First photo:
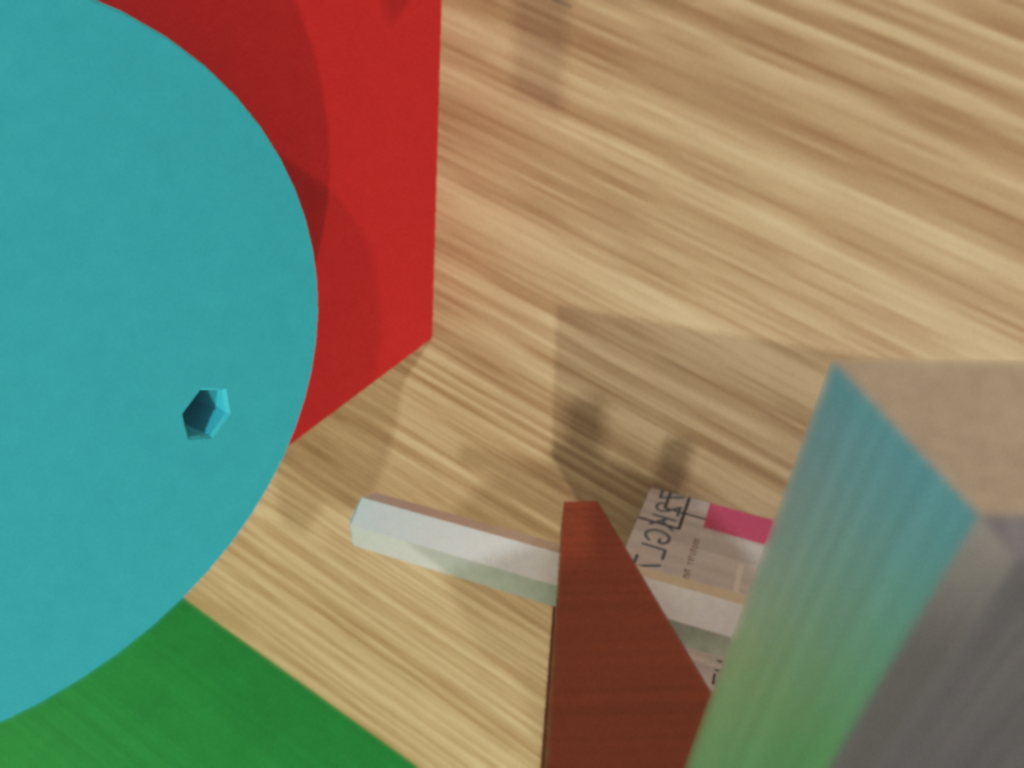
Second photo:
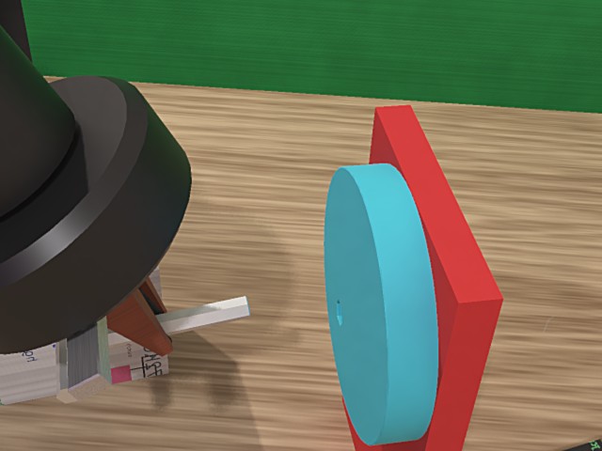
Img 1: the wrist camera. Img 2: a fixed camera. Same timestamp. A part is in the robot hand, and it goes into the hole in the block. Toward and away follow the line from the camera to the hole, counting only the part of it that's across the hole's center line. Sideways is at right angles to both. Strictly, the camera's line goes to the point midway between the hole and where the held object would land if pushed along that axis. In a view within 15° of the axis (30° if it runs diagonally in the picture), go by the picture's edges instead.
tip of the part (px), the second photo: [248, 306]
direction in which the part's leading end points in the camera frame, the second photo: [0.97, -0.20, 0.12]

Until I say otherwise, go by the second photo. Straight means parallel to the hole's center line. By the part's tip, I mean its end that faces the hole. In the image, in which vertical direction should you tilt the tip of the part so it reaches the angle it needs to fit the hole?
Down

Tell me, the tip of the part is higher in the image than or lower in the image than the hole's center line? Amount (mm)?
5.1 mm higher
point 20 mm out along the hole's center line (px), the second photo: [281, 318]
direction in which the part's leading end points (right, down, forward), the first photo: [-0.95, -0.20, 0.26]
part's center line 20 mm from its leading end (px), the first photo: [496, 556]
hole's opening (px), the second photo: [339, 312]
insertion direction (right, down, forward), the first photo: [-0.90, -0.30, 0.31]
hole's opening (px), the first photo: [207, 413]
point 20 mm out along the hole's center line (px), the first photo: [310, 457]
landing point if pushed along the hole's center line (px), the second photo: [337, 298]

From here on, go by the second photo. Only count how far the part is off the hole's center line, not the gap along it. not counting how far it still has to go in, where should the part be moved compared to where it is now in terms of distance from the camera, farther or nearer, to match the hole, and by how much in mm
nearer, 1.2 mm

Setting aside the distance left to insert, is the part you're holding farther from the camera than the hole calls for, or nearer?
Farther
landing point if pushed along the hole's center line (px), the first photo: [198, 445]

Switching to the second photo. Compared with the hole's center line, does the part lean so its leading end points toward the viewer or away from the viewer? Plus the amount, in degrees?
2 degrees toward
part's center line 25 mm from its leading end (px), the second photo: [176, 322]
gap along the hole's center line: 30.7 mm
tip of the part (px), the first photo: [361, 517]

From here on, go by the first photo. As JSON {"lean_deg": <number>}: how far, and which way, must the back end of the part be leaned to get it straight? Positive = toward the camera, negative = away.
{"lean_deg": 2}

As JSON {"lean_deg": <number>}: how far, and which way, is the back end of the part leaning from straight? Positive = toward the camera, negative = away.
{"lean_deg": -2}
